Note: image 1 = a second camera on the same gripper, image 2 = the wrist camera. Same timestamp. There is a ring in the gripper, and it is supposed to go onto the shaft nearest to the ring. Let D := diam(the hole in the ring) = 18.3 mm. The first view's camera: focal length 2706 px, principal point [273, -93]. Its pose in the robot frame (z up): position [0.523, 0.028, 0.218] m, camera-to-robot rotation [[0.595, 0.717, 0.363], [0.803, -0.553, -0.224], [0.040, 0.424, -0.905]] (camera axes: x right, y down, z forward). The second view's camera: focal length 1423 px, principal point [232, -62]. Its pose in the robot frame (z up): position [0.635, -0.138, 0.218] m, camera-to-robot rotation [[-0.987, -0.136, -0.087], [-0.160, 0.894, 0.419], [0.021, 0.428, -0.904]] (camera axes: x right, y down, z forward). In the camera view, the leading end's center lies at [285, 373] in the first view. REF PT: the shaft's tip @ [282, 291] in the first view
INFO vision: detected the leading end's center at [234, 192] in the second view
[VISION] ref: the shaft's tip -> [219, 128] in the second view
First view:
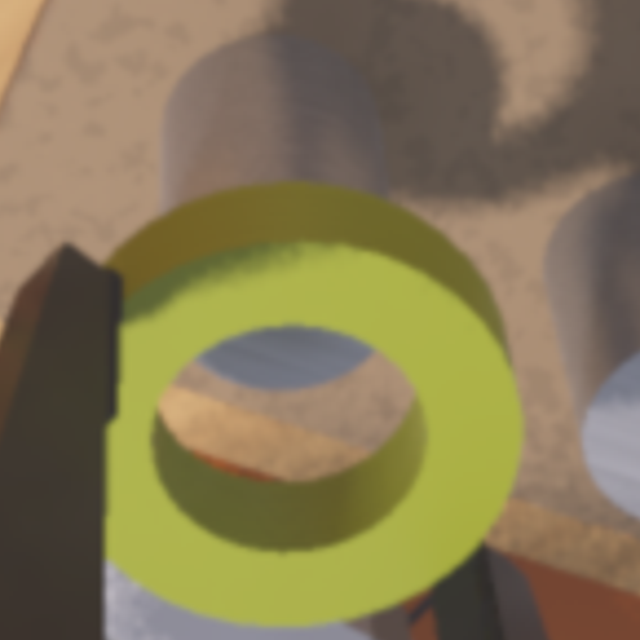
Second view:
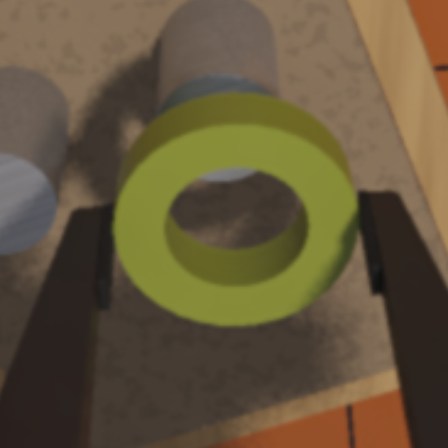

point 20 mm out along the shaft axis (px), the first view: [295, 456]
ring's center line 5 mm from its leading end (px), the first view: [287, 416]
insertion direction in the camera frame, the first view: [-0.04, -0.42, 0.90]
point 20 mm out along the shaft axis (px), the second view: [221, 215]
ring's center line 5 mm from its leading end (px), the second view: [236, 215]
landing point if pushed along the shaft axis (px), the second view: [232, 135]
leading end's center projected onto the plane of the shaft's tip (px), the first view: [277, 266]
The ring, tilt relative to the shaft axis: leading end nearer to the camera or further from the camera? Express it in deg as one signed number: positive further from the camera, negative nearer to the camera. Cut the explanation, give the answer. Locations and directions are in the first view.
0
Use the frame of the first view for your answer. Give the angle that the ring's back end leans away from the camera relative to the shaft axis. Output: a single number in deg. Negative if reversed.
0
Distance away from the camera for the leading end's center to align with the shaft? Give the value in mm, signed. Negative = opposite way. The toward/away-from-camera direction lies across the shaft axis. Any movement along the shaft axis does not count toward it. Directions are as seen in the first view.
+2.2
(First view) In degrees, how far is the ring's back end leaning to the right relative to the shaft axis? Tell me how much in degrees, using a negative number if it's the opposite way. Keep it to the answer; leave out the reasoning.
-1
